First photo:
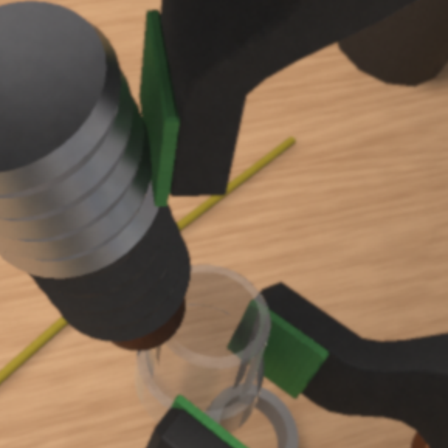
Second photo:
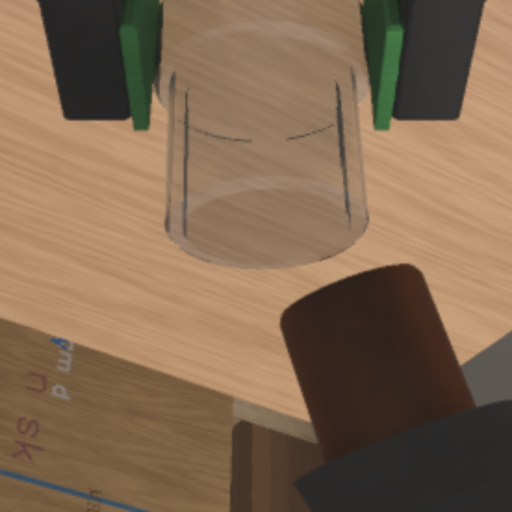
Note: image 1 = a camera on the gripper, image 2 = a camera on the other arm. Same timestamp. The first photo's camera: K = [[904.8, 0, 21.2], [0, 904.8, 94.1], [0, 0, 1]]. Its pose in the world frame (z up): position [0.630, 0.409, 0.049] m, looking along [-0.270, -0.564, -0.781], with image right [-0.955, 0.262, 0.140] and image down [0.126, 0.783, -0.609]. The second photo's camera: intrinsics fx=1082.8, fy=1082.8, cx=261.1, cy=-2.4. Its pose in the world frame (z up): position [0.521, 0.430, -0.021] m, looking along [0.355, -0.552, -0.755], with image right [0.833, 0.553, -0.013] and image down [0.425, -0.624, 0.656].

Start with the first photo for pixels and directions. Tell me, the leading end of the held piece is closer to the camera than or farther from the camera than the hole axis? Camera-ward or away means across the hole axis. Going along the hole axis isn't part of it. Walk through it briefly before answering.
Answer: The first photo: leading end at (140, 307), hole at (210, 312)
The second photo: leading end at (348, 293), hole at (266, 228)
Let g be the gap along the axis, d the offset away from the first photo's camera, and s the offset to the right in the first photo
s ≈ -11.0 mm
In the first photo it looks -2.1 mm out along the axis: 0.52 g + 0.85 d + 0.06 s = -2.1
In the second photo it looks 6.3 mm out along the axis: 0.9 g + 0.18 d - 0.39 s = 6.3
Solving: g = 2.9 mm, d = -3.5 mm
=> Closer

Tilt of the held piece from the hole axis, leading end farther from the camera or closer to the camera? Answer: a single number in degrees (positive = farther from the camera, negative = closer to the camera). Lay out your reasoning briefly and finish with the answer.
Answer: Leading end at (140, 307)
50 mm back along its center line: (43, 146)
If it were straight, that would be at (166, 88)
The difference has a component of 64.0 px closer to the camera
At about 6.35 px/mm, that's 64.0 / 6.35 = 10.1 mm
Its rear end leans asin(10.1 / 50) = 12° that way, so its leading end points farther from the camera
=> 12
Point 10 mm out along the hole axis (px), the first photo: (218, 279)
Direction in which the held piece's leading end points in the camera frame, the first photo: [0.33, 0.55, 0.77]
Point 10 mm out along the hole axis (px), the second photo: (270, 335)
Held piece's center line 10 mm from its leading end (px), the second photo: (386, 396)
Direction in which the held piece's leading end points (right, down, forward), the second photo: [-0.31, -0.83, 0.46]
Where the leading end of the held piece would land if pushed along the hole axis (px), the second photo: (346, 264)
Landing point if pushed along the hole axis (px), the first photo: (139, 317)
